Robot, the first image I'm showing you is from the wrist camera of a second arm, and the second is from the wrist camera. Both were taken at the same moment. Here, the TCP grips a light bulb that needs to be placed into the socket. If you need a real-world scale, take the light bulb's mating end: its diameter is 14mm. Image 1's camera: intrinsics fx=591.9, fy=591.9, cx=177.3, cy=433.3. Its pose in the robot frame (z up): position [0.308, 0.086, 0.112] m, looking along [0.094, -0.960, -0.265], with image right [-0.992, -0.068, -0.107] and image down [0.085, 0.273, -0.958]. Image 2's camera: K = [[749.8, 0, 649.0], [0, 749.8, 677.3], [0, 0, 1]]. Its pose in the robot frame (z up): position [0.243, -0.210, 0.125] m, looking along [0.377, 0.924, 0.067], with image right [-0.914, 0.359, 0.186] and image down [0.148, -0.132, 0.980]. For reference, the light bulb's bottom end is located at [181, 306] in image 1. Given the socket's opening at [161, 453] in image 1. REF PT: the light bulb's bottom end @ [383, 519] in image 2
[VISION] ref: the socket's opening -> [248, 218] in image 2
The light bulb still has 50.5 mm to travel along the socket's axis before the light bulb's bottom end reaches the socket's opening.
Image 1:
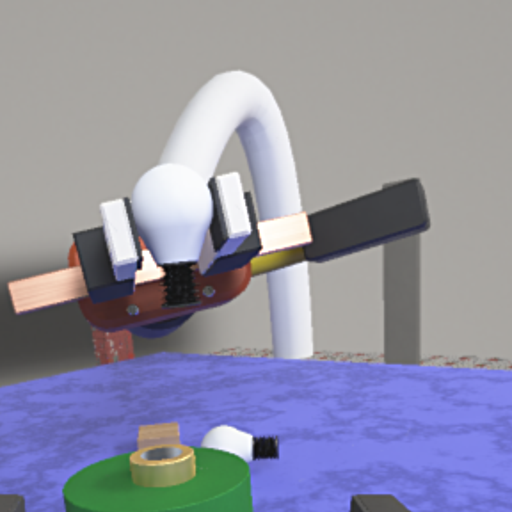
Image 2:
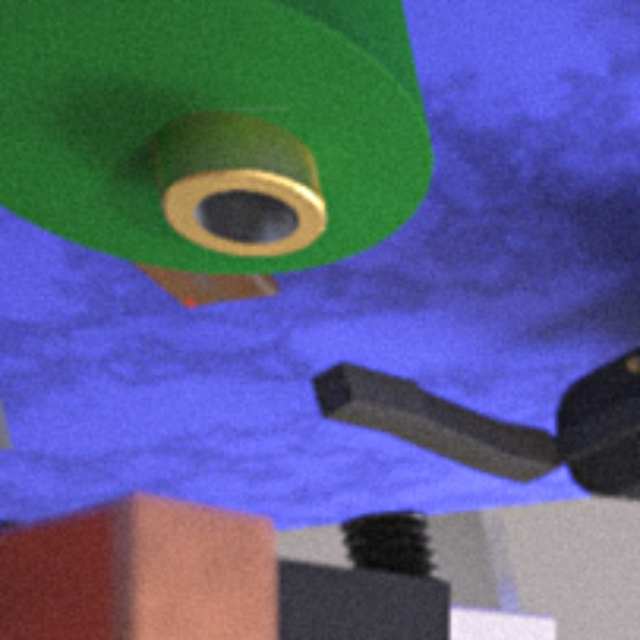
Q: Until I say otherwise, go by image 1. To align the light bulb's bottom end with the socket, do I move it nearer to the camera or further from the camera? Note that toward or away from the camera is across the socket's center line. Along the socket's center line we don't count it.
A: further
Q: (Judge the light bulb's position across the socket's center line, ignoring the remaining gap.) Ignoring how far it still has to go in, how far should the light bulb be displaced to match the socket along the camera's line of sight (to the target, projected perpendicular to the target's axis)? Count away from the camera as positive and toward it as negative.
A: +2.5 mm
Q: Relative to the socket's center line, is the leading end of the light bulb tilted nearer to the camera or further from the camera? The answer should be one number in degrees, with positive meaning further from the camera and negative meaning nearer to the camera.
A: 0.0
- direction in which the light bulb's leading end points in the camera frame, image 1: [0.11, 0.96, 0.27]
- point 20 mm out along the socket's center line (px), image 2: [276, 346]
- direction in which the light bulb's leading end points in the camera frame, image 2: [-0.19, -0.98, -0.07]
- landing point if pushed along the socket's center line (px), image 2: [314, 190]
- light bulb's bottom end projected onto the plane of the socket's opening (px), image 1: [196, 451]
